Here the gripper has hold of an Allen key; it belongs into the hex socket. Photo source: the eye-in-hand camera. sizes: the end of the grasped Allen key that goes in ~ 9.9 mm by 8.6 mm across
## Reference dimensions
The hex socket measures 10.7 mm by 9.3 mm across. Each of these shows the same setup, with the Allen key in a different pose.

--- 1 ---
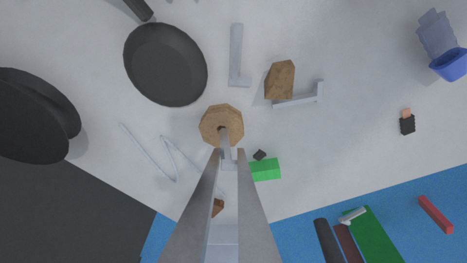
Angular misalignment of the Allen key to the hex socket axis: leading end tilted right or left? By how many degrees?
8° left
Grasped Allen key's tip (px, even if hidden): (223, 131)
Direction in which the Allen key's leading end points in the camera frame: [-0.12, -0.62, 0.77]

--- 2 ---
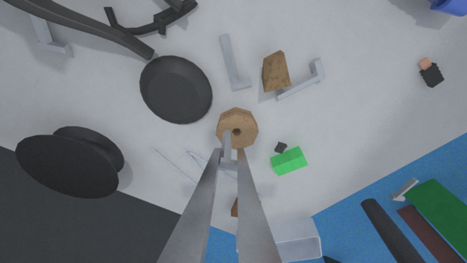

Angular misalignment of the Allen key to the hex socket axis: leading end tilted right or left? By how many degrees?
1° right
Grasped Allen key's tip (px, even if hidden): (227, 132)
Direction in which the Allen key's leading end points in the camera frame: [0.00, -0.56, 0.83]

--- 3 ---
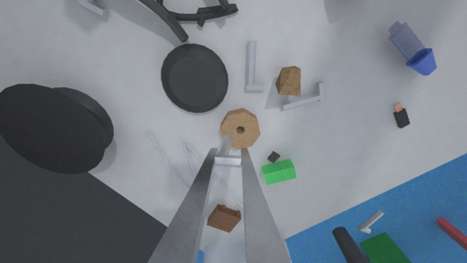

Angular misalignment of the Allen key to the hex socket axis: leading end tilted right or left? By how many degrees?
6° right
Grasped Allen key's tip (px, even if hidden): (228, 137)
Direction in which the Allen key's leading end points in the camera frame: [0.08, -0.38, 0.92]

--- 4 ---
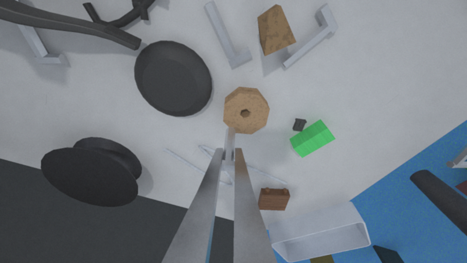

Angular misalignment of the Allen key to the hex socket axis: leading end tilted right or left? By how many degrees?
2° right
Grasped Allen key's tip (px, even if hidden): (230, 129)
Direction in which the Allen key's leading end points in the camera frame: [0.04, -0.67, 0.74]

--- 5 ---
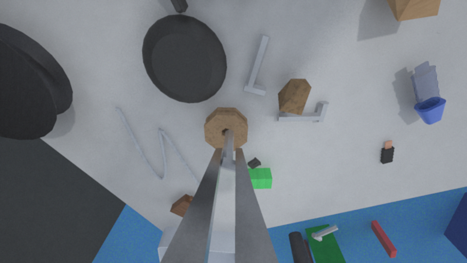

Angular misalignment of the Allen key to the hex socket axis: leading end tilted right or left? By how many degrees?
1° right
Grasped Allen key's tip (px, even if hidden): (229, 132)
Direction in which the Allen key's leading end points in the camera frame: [0.02, -0.56, 0.83]

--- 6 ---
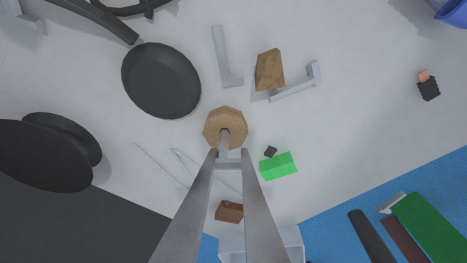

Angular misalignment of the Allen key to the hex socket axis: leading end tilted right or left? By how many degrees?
0°
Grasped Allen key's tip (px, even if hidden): (224, 132)
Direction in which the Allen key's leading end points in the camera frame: [0.00, -0.56, 0.83]

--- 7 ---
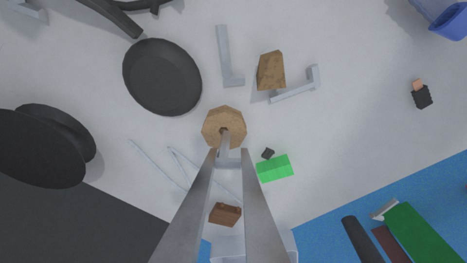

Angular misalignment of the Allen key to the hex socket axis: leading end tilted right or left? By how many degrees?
2° right
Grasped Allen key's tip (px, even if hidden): (226, 133)
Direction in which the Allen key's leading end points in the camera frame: [0.04, -0.53, 0.84]

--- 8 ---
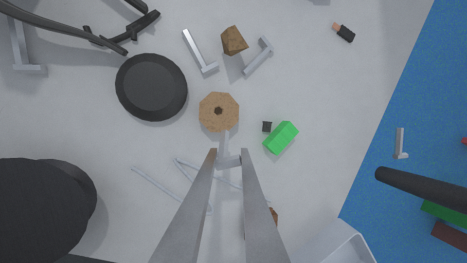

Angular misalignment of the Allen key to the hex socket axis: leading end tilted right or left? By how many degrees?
11° right
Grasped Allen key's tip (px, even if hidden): (224, 132)
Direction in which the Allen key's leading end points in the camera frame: [0.00, -0.56, 0.83]
